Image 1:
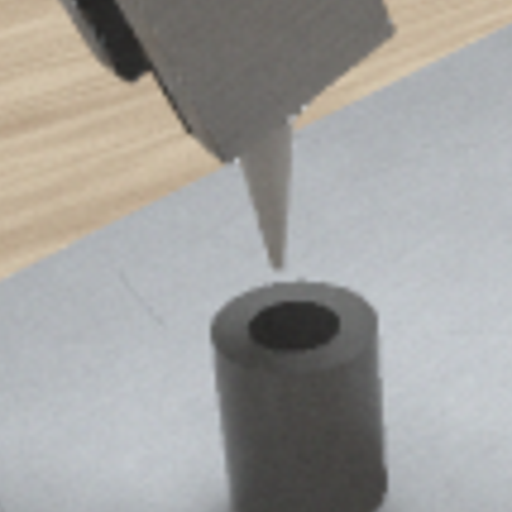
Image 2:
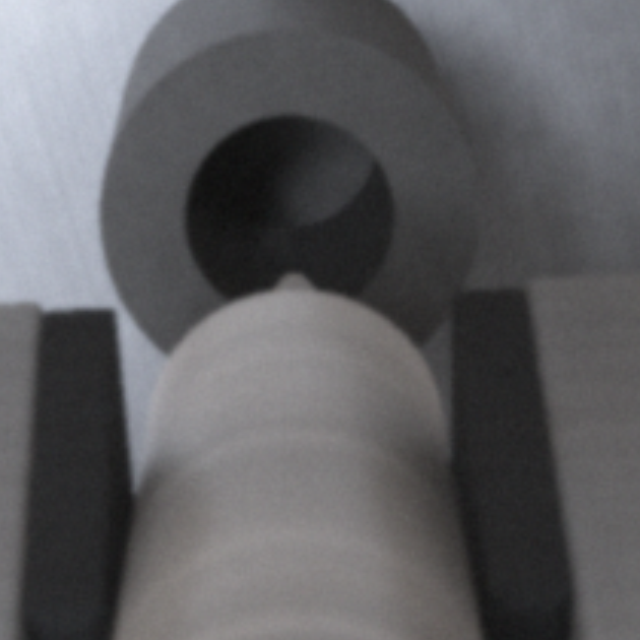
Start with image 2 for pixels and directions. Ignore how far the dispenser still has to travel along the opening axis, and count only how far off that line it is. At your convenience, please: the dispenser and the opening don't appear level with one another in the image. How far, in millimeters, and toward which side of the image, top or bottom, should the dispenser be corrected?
Toward the top, 1 mm
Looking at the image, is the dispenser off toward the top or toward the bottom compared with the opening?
It's off toward the bottom of the image.
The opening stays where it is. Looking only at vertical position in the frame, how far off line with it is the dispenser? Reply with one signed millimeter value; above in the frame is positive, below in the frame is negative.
-1 mm
